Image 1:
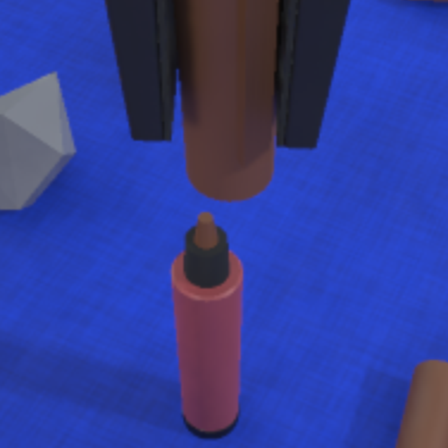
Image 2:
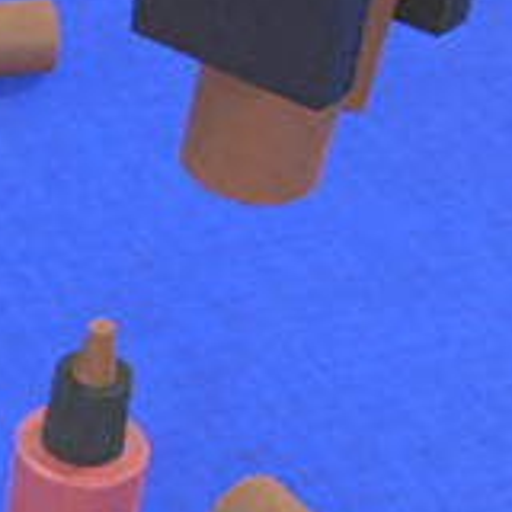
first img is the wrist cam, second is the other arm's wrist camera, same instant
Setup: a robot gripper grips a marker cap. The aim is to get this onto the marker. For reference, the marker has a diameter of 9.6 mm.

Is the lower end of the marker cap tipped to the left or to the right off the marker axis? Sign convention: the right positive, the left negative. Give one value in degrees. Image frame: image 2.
-2

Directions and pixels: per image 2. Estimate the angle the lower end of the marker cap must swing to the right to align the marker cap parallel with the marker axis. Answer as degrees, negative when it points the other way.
+2

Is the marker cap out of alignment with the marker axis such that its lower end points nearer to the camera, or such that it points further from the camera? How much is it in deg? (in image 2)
2 degrees further

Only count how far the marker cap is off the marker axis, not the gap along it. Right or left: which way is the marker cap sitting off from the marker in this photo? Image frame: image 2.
right

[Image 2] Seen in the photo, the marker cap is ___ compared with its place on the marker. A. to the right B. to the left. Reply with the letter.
A

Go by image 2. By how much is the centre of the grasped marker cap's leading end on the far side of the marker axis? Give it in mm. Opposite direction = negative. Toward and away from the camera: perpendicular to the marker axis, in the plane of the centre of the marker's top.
-1.3

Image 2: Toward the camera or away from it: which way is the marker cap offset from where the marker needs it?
Toward
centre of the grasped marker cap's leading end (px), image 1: (230, 169)
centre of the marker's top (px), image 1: (205, 217)
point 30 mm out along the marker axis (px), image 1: (202, 86)
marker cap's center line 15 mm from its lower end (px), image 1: (229, 94)
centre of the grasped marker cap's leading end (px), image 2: (248, 165)
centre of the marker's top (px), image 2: (101, 326)
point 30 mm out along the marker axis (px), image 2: (144, 79)
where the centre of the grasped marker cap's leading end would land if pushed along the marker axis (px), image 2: (208, 351)
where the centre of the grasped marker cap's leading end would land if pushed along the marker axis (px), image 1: (229, 261)
